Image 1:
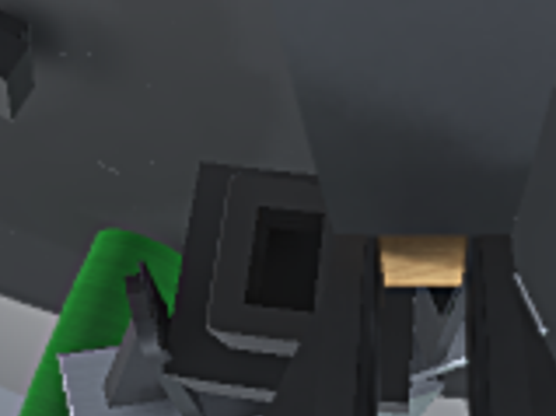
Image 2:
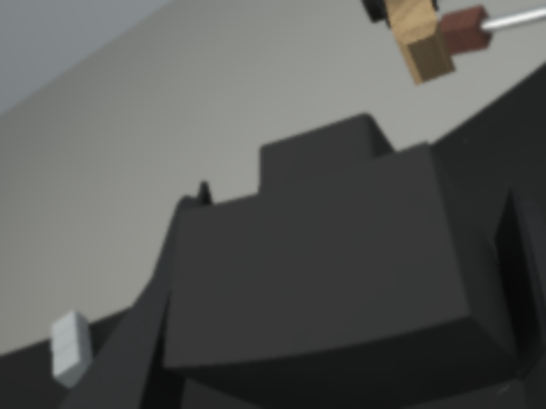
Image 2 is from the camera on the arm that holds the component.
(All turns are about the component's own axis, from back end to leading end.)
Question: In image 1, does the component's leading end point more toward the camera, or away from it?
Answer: Toward
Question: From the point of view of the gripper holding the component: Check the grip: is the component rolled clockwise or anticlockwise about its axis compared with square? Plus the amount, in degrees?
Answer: Anticlockwise, 23 degrees
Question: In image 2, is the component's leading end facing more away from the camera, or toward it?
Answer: Away
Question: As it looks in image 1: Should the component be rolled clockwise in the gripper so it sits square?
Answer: No
